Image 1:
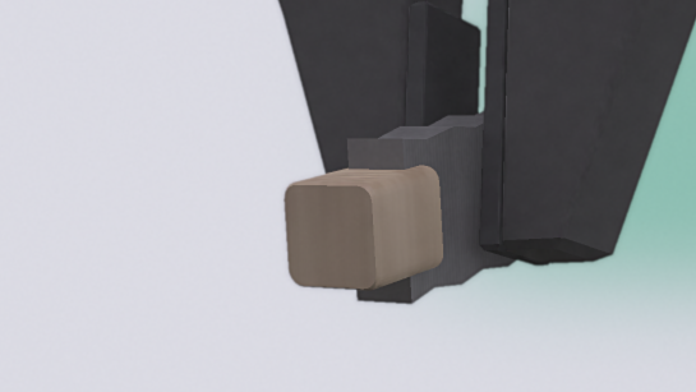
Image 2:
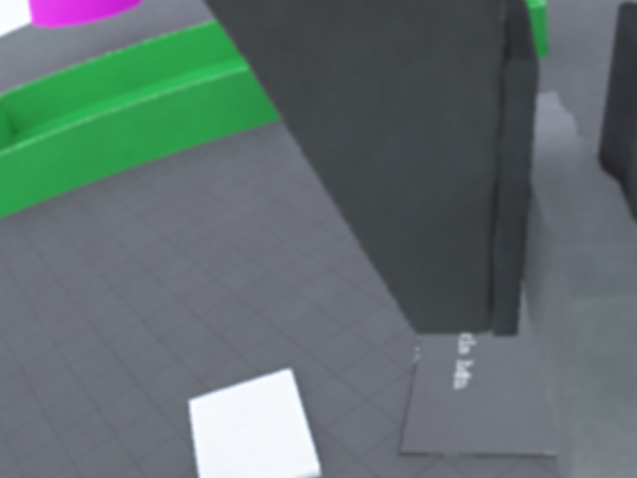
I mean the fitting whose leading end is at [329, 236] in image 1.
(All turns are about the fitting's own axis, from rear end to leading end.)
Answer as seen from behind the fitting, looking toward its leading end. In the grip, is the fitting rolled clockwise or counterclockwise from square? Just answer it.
counterclockwise
